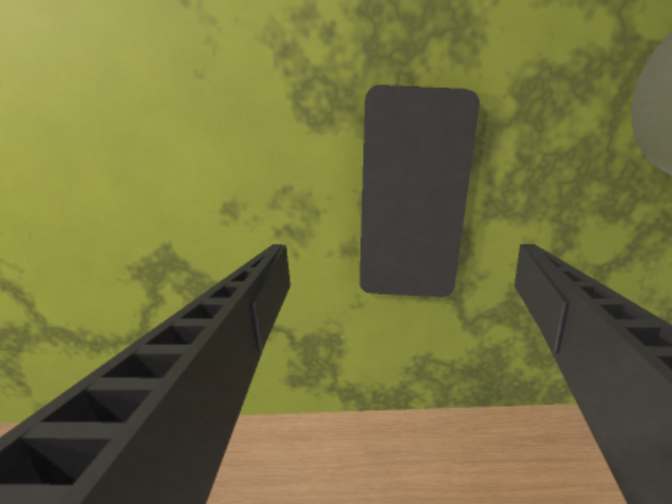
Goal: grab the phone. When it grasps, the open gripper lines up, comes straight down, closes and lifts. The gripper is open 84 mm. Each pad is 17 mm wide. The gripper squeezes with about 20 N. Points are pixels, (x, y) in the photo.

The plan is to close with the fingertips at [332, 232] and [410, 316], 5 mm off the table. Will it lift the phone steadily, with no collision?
No.
